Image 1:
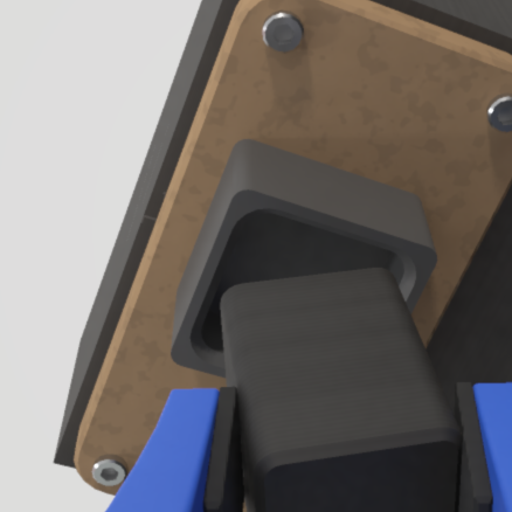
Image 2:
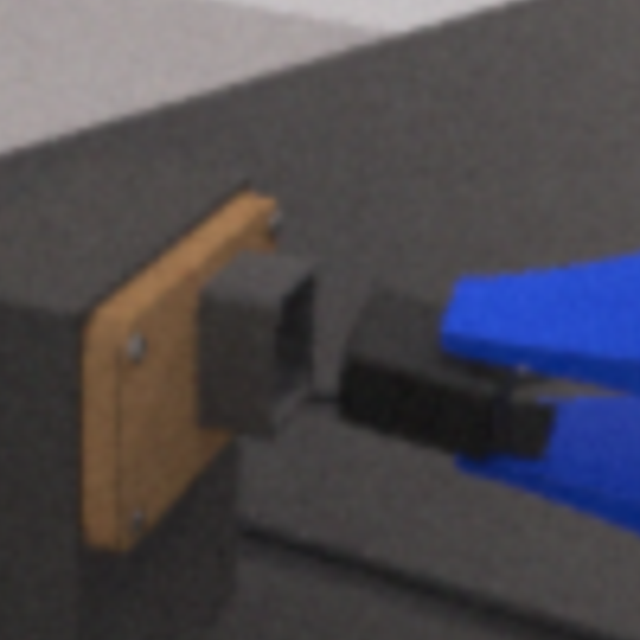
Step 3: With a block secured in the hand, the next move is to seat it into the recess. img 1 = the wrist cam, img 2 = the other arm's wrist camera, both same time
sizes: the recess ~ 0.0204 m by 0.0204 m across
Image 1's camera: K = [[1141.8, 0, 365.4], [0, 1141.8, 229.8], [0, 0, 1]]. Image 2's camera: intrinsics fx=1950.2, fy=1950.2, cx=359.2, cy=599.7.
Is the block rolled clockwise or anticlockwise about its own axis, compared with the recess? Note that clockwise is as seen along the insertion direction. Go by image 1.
Anticlockwise

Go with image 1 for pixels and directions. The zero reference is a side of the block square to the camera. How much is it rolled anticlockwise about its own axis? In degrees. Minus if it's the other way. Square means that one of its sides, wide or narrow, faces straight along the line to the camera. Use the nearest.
-12

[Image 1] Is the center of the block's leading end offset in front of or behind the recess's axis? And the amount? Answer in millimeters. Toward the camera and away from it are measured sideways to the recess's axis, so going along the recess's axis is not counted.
2.1 mm in front

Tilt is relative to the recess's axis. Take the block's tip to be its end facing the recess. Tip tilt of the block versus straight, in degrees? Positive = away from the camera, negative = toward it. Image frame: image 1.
-3°

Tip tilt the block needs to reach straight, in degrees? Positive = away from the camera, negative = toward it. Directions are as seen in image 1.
+3°

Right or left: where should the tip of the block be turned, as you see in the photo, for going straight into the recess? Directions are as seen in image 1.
right

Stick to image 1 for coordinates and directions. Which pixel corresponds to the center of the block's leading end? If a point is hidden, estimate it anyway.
(309, 342)

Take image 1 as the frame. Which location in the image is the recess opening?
(302, 307)

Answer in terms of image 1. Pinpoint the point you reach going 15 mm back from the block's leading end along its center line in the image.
(335, 432)

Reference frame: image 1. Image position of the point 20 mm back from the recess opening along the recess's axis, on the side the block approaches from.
(311, 411)

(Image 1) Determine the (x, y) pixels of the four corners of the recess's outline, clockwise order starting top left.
(251, 211), (413, 263), (348, 394), (193, 351)

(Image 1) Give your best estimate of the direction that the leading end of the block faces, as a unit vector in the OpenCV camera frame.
[-0.22, -0.52, 0.83]

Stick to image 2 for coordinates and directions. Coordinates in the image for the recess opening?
(294, 349)

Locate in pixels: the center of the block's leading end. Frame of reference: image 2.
(355, 352)

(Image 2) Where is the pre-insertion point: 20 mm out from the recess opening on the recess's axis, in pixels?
(405, 367)

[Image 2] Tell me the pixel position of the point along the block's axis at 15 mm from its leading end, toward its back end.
(437, 376)

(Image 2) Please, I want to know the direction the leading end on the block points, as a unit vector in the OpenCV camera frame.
[-0.95, -0.29, 0.14]

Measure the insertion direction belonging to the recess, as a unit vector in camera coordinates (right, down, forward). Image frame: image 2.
[-0.96, -0.18, 0.21]

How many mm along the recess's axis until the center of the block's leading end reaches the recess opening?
10.4 mm

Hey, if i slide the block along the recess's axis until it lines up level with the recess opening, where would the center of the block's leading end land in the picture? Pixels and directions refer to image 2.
(298, 343)

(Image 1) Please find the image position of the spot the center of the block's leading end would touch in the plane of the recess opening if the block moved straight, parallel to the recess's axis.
(305, 292)
